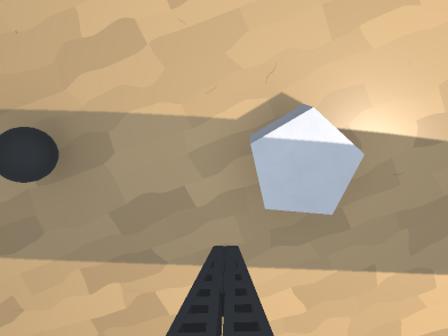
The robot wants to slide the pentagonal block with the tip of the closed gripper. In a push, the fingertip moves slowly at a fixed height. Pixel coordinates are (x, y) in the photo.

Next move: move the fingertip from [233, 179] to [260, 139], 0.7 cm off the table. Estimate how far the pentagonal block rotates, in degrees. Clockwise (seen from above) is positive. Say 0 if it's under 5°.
16
